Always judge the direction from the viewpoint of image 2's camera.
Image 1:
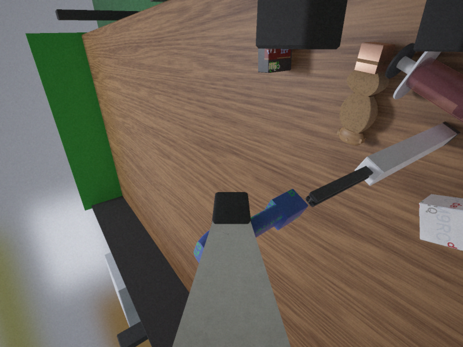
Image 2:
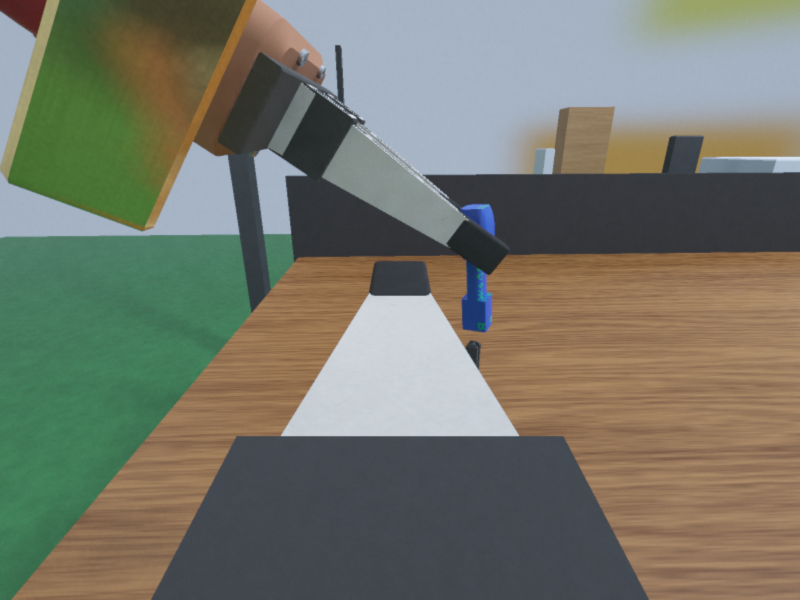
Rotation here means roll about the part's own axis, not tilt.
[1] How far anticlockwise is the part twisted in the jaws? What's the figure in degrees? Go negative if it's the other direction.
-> -28

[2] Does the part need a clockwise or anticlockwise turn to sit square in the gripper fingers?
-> anticlockwise
